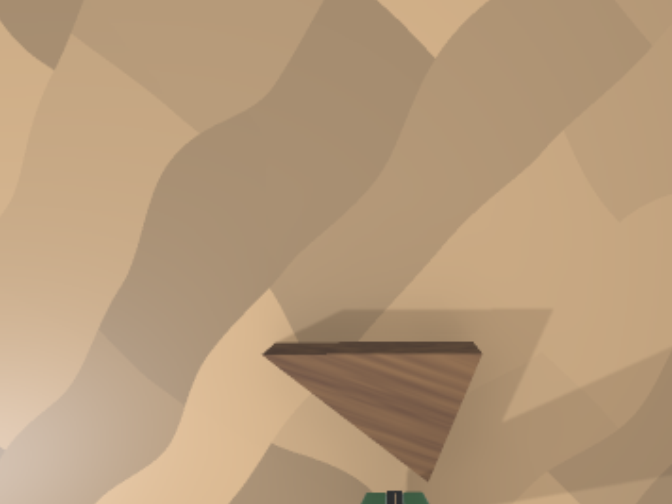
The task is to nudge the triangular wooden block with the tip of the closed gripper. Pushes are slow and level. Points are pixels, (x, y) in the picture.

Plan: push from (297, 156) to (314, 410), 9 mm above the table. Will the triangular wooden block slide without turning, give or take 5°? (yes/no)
no
